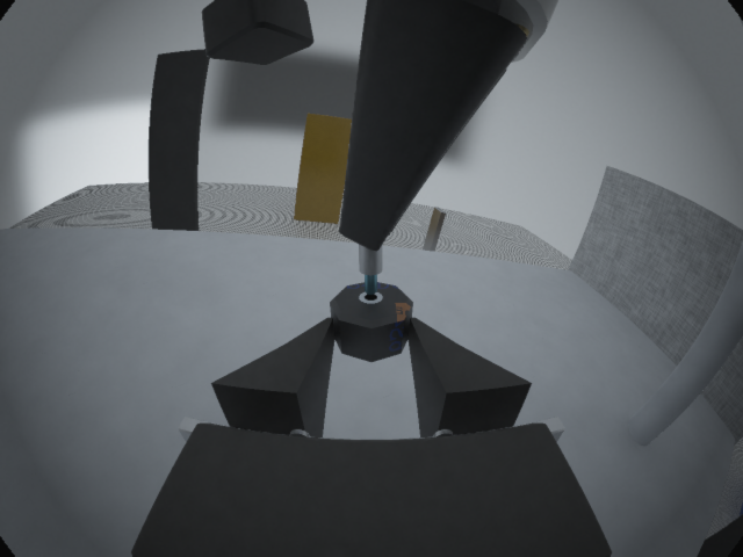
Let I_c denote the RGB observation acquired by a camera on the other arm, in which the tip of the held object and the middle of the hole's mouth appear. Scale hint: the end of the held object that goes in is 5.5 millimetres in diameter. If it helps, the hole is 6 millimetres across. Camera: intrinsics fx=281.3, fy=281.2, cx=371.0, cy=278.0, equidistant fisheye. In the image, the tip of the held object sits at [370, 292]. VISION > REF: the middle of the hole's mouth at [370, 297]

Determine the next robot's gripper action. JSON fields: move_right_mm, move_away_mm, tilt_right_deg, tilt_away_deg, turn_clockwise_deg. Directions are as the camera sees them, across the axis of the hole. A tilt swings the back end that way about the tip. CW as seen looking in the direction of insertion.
{"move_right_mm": 0.0, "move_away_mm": 0.0, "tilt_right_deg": 0, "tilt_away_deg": 0, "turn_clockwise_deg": 0}
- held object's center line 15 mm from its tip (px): [370, 261]
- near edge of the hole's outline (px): [370, 300]
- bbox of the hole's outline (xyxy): [364, 293, 377, 300]
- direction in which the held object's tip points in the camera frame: [0.00, 0.89, 0.47]
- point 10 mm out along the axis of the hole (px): [370, 277]
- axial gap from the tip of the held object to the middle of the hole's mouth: 2.4 mm
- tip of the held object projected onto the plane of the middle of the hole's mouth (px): [370, 297]
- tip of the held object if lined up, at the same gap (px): [370, 292]
